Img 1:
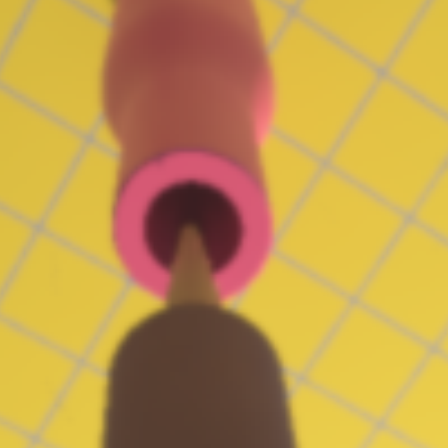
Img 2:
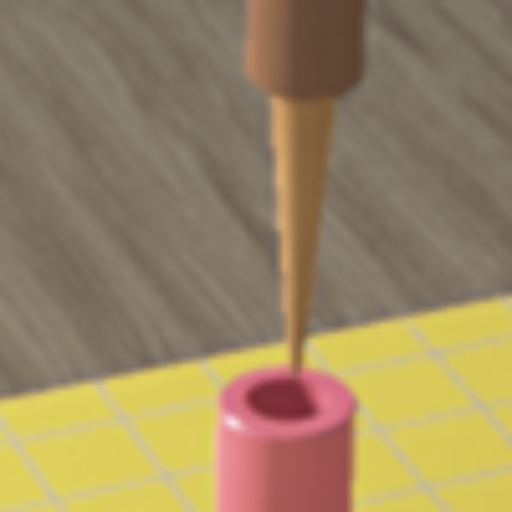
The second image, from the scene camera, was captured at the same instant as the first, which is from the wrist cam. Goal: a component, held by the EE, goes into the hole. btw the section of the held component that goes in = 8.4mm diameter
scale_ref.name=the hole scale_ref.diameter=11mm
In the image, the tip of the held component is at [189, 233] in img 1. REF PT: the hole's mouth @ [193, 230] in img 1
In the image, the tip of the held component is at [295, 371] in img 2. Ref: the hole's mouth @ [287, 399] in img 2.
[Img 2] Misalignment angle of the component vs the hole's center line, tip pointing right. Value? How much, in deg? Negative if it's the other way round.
0
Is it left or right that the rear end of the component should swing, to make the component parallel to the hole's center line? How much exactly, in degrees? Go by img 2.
0°
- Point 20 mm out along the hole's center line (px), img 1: [195, 291]
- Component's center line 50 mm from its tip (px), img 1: [198, 424]
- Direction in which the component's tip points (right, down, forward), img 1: [-0.13, -0.50, 0.86]
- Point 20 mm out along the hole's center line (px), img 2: [291, 261]
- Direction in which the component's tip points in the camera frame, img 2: [-0.06, 0.91, 0.42]
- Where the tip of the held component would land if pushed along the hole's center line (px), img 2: [294, 400]
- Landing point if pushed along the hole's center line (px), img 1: [189, 222]
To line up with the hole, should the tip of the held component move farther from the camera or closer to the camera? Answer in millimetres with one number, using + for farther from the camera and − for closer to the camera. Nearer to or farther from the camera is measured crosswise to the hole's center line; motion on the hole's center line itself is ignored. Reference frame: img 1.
+1
